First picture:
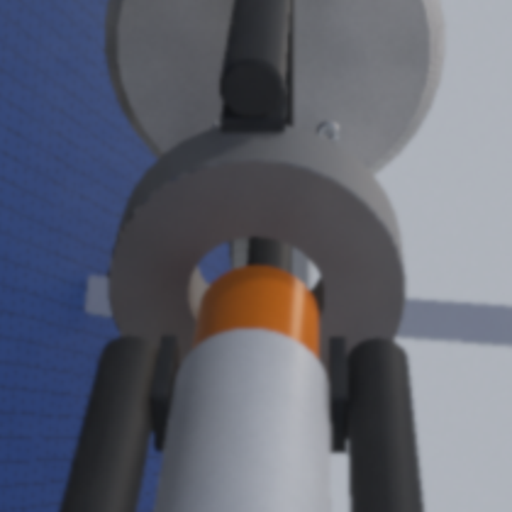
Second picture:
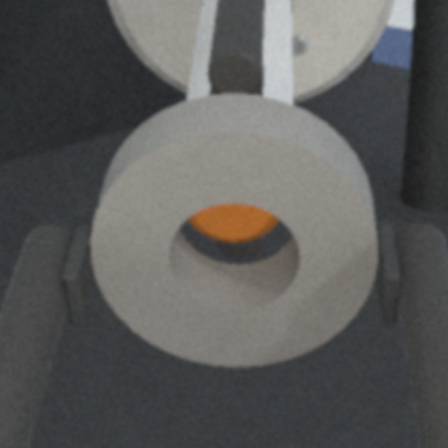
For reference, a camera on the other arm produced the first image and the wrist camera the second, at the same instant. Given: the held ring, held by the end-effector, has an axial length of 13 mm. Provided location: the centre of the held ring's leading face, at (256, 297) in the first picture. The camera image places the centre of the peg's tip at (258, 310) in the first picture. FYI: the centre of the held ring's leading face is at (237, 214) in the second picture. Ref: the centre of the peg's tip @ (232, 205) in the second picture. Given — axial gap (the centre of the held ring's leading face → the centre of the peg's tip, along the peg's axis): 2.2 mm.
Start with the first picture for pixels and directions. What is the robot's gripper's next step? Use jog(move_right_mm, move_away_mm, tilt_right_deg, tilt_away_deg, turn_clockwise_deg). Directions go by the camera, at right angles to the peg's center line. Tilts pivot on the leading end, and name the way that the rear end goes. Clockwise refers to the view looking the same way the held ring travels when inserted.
jog(0.5, 0.9, 0, 0, 0)
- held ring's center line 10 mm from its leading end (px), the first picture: (259, 263)
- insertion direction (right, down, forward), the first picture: [-0.02, 0.58, -0.81]
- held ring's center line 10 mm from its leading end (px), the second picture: (235, 248)
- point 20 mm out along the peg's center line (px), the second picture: (227, 275)
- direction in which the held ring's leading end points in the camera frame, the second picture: [0.00, -0.57, 0.82]
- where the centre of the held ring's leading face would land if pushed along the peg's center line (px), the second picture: (238, 207)
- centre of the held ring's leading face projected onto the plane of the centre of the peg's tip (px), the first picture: (256, 305)
